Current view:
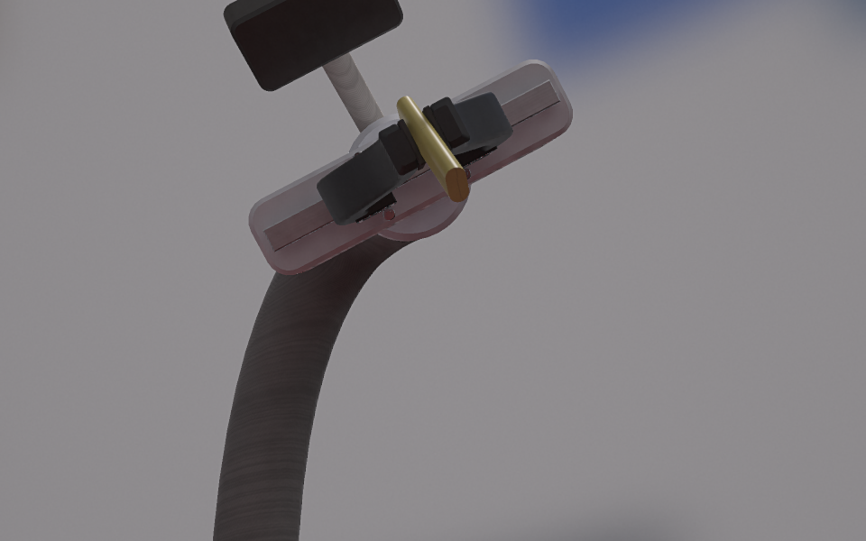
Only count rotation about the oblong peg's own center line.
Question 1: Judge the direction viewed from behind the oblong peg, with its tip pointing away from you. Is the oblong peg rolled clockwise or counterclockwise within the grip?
counterclockwise

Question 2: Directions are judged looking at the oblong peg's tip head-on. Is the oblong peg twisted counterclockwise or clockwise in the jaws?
clockwise

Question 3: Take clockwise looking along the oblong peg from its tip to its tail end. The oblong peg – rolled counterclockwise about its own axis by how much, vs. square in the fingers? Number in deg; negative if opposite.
-10
